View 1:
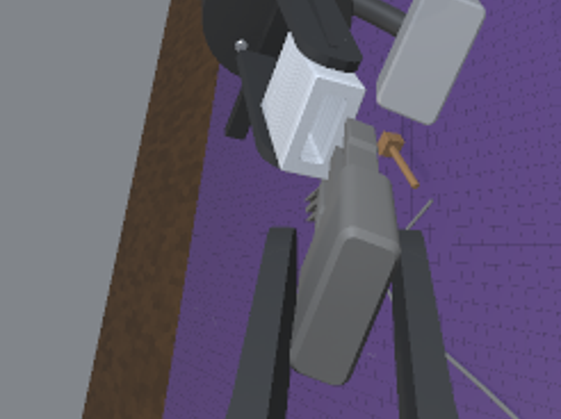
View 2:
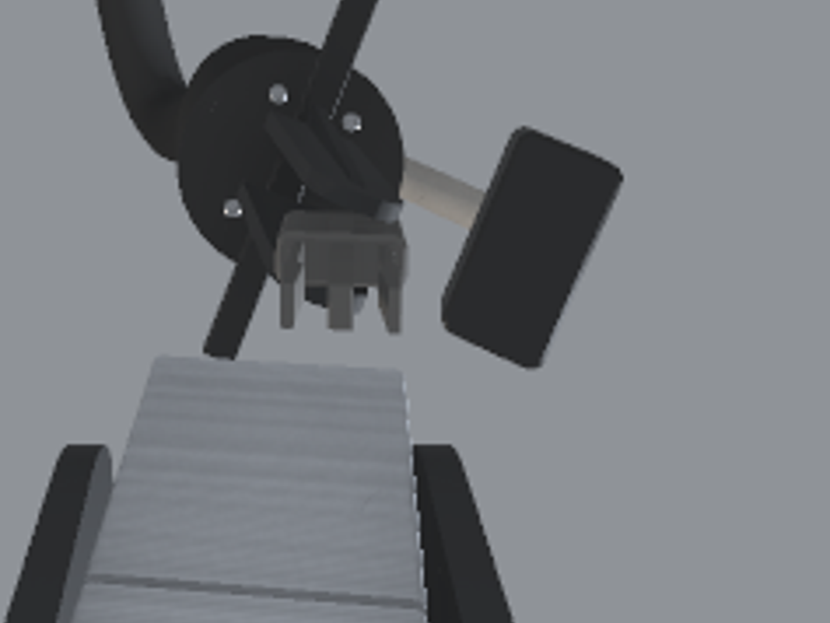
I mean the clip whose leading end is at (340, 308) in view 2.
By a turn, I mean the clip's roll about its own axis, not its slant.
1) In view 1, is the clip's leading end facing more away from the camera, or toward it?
Away
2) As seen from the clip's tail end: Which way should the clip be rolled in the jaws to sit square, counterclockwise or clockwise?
Counterclockwise
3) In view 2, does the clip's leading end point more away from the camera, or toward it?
Toward
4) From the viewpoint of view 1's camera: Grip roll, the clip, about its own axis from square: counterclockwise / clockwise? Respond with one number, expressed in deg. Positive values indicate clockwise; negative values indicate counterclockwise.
20
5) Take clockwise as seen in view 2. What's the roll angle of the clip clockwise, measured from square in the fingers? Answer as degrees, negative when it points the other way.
-20
